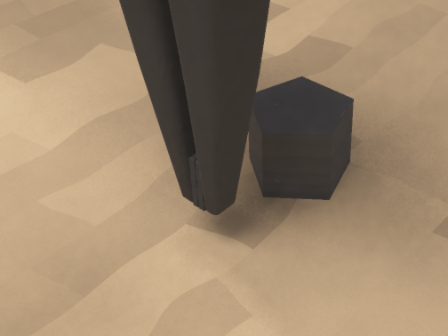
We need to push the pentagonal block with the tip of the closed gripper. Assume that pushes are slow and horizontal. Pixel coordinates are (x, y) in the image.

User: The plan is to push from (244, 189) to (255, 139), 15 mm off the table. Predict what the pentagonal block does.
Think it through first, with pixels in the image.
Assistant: In the image, it goes mostly up.
The center of mass is at (298, 139).
The push's line passes left of the center of mass.
Pushing up, left of the center of mass, turns it clockwise.
Answer: It slides, and turns clockwise by about 30° (seen from above).
